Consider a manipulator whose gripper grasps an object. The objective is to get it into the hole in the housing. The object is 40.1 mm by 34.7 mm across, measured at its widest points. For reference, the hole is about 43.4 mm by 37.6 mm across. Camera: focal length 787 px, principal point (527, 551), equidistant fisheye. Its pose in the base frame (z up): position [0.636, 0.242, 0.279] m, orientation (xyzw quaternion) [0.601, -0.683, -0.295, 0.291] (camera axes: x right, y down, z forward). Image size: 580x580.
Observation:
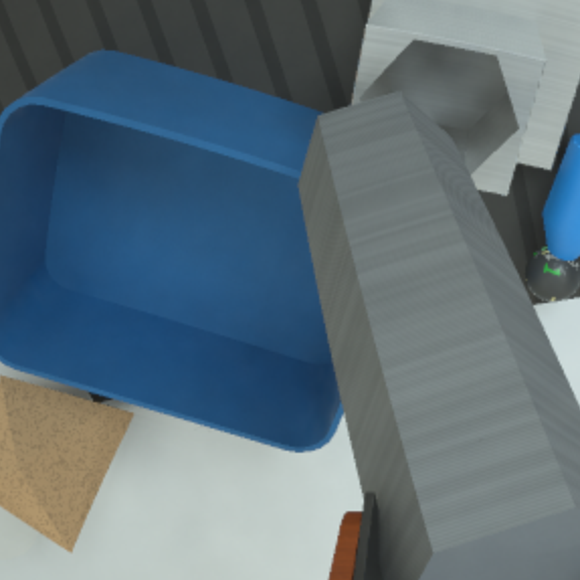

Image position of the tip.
(374, 159)
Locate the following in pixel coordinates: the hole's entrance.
(439, 112)
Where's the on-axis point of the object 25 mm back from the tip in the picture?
(392, 213)
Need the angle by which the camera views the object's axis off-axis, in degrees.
32
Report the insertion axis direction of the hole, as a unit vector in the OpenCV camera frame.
[-0.04, -0.75, 0.66]
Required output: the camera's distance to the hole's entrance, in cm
21.8 cm
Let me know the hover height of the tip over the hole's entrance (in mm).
17.9
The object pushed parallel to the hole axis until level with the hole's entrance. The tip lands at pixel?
(382, 137)
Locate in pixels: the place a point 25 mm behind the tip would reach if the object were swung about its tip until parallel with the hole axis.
(361, 198)
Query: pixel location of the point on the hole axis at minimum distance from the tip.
(435, 132)
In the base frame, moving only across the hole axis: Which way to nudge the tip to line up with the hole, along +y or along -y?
-y
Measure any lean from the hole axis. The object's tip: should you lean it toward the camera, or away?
away
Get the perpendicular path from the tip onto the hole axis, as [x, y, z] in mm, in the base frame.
[4.7, -16.3, 0.0]
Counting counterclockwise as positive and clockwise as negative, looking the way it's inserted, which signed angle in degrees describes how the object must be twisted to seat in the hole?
-23°
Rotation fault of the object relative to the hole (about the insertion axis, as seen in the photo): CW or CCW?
CCW
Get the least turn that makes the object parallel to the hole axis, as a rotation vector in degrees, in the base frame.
[-14, 13, 0]
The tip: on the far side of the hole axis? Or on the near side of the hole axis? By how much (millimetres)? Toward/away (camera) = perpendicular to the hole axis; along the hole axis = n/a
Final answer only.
11.0 mm to the far side
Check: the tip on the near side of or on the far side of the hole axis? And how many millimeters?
11.0 mm to the far side
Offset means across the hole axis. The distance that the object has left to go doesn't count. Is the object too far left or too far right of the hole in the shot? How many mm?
Left, 12.8 mm
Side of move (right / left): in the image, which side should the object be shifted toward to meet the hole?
Right
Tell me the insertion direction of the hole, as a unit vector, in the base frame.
[0.00, 0.00, -1.00]
